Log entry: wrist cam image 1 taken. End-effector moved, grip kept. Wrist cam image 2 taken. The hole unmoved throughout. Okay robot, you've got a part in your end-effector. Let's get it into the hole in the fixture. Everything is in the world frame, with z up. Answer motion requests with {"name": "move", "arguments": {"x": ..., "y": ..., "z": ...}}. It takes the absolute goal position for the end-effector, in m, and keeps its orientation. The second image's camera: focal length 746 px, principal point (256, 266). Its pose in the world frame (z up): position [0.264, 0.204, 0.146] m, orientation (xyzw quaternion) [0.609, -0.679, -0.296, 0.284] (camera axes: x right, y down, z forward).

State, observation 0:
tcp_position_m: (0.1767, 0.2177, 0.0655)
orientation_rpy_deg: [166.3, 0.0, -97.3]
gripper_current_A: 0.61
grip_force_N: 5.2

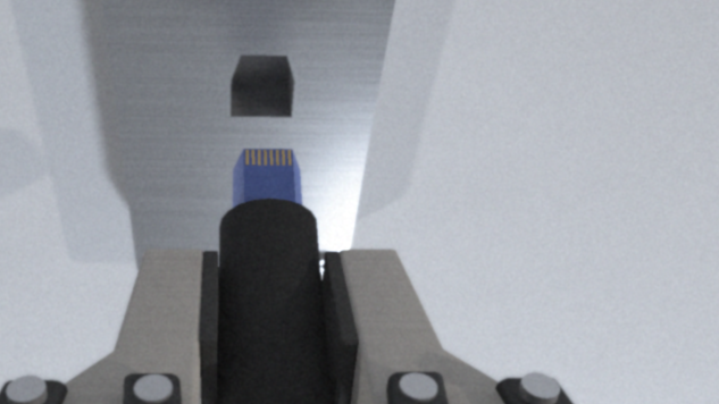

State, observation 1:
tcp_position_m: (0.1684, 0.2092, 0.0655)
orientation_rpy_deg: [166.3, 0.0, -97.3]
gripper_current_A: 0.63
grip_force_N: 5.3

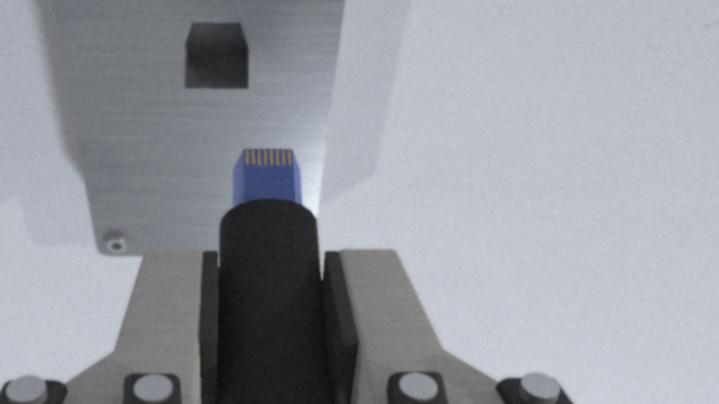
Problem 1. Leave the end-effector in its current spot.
{"name": "move", "arguments": {"x": 0.1684, "y": 0.2092, "z": 0.0655}}
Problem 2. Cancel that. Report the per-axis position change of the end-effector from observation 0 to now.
(-0.0083, -0.0085, 0.0000)
